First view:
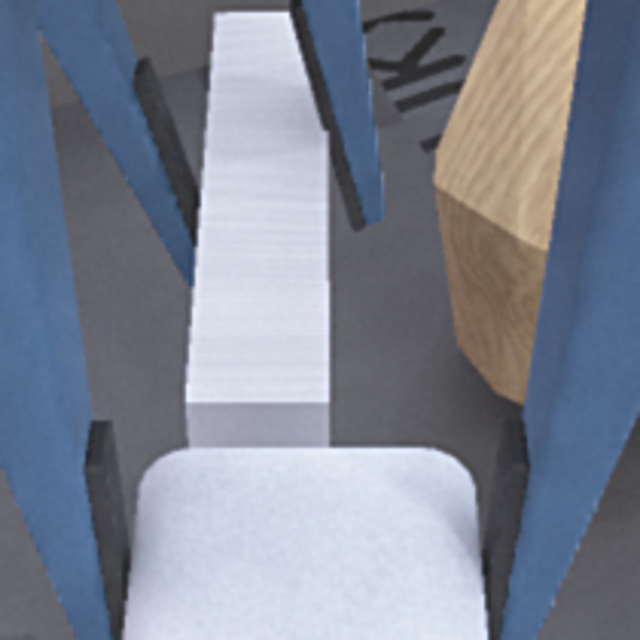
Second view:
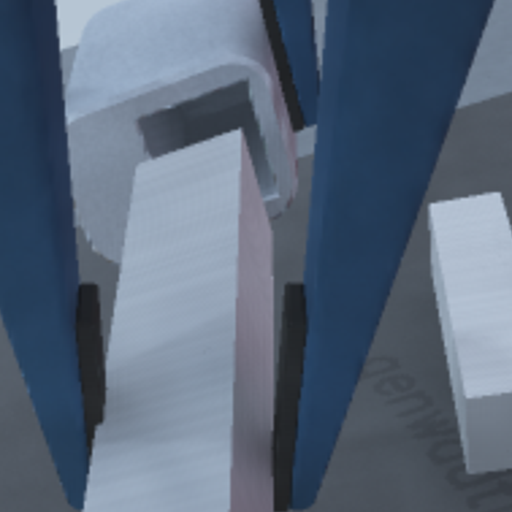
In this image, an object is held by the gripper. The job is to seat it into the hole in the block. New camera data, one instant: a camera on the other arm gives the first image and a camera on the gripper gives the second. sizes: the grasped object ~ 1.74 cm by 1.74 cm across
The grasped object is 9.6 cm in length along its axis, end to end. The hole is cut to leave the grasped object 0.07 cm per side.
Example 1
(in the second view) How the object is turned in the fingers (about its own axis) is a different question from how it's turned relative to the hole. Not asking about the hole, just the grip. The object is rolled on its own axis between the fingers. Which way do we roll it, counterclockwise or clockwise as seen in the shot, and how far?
Clockwise, 19°

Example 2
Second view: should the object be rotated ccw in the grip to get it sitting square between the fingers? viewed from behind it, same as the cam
no
